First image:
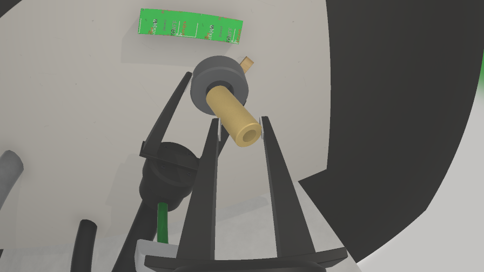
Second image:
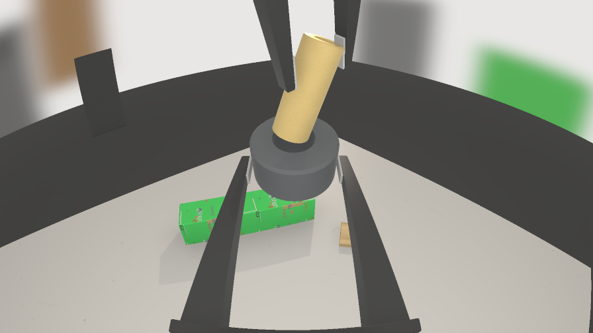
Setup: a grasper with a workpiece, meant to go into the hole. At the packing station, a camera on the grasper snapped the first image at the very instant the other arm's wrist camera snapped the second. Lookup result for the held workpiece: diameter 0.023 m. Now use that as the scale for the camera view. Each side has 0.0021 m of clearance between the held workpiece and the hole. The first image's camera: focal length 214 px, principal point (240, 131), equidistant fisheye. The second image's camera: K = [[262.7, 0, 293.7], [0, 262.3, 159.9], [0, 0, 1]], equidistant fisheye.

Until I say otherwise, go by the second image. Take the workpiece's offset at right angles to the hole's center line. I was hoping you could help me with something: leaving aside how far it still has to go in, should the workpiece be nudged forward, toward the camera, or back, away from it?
back
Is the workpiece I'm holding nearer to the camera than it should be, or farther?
It's nearer than it should be.
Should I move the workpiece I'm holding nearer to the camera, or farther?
I should move it farther.
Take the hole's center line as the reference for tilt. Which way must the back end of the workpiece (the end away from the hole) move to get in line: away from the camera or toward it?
Toward it
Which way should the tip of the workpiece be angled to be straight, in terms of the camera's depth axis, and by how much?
Away from the camera, 11°
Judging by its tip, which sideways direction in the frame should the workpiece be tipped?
Right
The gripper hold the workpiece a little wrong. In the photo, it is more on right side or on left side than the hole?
Left side
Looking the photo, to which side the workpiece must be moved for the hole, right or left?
Right
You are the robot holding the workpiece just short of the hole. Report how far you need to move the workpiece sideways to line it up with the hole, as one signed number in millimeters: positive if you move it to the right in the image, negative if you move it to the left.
+2 mm
